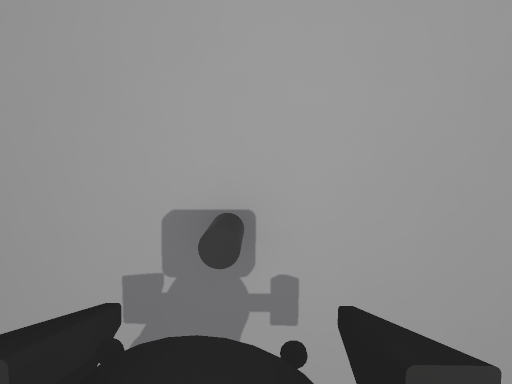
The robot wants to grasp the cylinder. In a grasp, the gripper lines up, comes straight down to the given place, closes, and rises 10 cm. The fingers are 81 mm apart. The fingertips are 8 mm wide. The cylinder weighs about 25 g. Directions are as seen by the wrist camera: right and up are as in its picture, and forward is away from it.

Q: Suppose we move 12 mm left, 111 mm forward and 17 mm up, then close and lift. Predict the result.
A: It's held firmly, and lifts cleanly.

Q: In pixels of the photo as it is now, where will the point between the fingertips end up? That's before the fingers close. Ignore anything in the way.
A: (225, 232)

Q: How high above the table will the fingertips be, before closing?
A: 18 mm

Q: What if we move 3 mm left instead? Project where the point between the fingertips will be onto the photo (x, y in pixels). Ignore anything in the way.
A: (221, 314)

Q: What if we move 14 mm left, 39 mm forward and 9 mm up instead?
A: (208, 267)

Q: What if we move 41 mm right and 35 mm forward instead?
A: (320, 287)

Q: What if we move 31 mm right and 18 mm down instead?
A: (311, 362)
